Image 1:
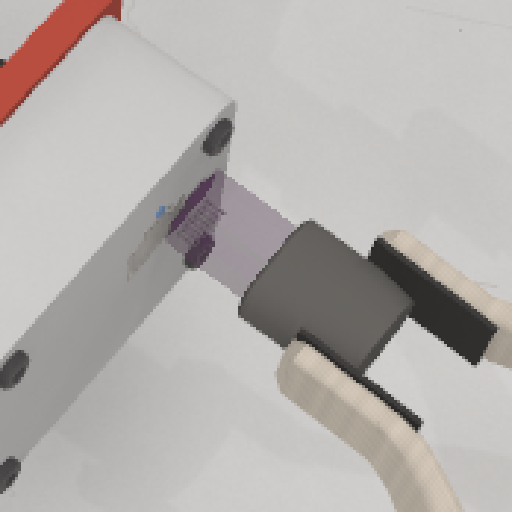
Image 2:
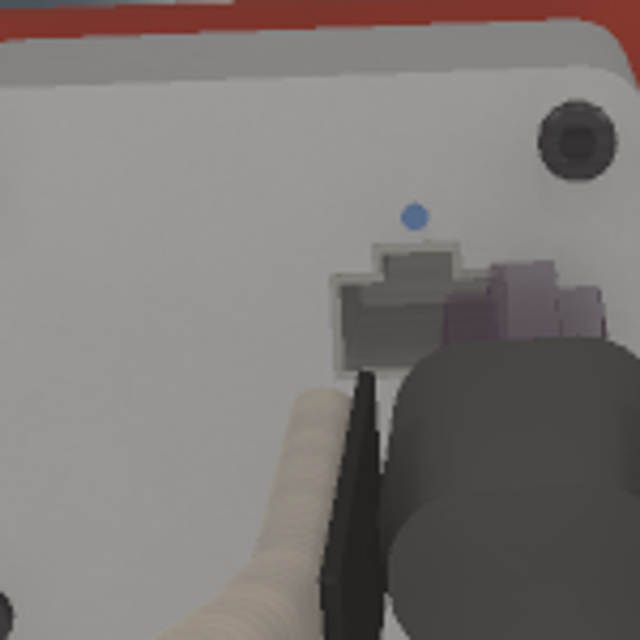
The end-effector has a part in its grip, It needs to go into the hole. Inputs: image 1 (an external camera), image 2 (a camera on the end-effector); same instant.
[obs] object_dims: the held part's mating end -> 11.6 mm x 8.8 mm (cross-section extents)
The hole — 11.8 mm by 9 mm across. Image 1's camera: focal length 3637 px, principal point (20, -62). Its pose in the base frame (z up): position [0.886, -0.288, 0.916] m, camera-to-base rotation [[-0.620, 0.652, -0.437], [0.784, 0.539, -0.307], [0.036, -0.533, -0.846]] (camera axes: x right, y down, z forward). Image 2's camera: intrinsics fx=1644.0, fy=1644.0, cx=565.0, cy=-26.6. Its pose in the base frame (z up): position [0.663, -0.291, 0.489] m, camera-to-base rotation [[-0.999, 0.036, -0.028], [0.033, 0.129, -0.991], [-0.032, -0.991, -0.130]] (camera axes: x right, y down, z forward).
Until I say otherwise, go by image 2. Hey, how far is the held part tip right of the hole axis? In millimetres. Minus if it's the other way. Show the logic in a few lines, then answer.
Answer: Tip at (524, 329), hole at (420, 324)
Gap along the axis ≈ 0.6 mm
Pushed straight in, it lands at (524, 327)
Its miss has a component of 104.8 px right
Scale that way ≈ 13.19 px/mm
Offset = 104.8 / 13.19 = 7.9 mm
Answer: 7.9

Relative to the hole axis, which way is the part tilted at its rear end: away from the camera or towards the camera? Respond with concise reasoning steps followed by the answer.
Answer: If it were straight, the part would be seen about 20° from end-on
It's seen about 23° from end-on
Its rear end leans 23 - 20 = 3° away from the camera, so its tip points towards the camera
Answer: away

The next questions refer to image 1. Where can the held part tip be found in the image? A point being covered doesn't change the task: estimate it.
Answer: (191, 205)

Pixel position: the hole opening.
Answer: (155, 238)

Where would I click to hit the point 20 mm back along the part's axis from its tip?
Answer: (300, 286)

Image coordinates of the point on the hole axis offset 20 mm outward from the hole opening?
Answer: (266, 317)

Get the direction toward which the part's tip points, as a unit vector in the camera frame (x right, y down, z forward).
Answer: [-0.78, -0.57, 0.26]

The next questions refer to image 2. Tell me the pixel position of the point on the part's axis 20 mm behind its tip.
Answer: (528, 453)

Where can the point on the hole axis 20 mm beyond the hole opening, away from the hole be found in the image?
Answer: (402, 430)

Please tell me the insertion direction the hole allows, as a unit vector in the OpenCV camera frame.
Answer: [-0.03, -0.13, 0.99]

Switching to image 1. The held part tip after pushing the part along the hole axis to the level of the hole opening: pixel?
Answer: (187, 202)
